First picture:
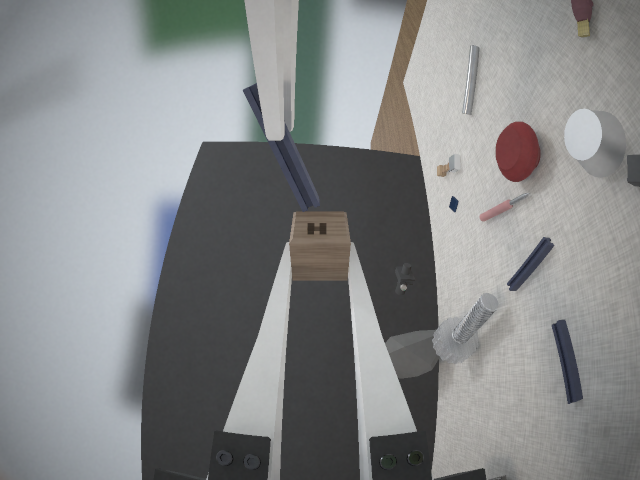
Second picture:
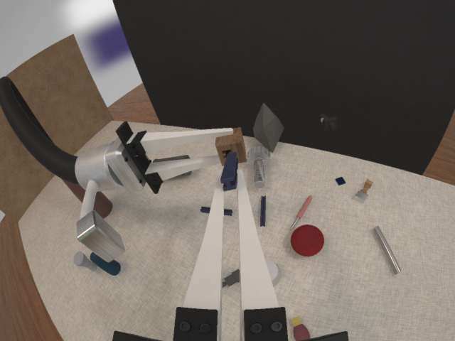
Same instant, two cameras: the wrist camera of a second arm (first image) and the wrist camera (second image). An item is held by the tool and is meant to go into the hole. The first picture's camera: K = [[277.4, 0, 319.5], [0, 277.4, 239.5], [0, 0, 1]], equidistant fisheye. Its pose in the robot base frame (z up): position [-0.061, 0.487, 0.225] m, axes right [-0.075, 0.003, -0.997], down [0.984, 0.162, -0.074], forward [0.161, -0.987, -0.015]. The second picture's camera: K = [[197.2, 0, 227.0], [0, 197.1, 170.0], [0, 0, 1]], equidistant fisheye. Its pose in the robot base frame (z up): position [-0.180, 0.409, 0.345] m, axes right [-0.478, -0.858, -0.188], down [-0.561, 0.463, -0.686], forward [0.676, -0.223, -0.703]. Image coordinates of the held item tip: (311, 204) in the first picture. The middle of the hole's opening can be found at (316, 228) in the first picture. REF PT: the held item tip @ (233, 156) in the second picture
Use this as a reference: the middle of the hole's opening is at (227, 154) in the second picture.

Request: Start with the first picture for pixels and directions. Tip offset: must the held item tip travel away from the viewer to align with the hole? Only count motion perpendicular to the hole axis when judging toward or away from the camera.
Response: no
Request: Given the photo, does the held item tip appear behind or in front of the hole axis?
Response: behind
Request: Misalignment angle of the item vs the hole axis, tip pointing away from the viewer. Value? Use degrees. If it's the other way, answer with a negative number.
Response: -1
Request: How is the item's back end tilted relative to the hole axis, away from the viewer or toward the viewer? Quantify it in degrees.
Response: away, 1°
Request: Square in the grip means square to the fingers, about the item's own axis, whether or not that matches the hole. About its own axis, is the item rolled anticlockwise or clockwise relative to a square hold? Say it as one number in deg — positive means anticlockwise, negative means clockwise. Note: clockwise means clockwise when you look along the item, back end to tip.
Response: 14
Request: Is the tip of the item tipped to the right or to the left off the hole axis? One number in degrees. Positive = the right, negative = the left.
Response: 21
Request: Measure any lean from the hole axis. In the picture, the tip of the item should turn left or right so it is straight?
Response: left
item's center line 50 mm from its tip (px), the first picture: (263, 104)
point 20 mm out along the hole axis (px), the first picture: (316, 190)
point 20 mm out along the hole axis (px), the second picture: (227, 167)
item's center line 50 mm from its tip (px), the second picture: (229, 178)
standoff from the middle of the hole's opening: 0.009 m
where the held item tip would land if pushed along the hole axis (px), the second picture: (232, 150)
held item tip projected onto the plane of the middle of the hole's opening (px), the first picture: (311, 221)
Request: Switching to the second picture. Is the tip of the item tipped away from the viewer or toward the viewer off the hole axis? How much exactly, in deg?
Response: away, 21°
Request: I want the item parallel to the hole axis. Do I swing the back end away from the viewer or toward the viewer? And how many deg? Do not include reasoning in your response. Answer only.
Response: away, 21°
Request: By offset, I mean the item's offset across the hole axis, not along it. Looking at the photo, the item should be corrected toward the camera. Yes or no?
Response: No
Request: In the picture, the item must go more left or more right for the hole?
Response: More left
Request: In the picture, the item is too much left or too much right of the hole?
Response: Too much right
